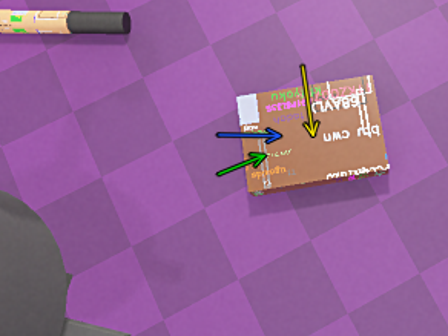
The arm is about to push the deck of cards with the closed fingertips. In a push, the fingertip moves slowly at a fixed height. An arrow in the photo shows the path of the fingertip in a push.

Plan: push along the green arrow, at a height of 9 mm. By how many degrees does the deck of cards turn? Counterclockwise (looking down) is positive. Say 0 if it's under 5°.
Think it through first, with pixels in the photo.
The push goes from (218, 174) to (264, 155).
In the photo, it goes mostly right.
The center of mass is at (313, 135).
The push's line passes through the center of mass.
Pushing right, through the center of mass, slides it with almost no turn.
Answer: 0
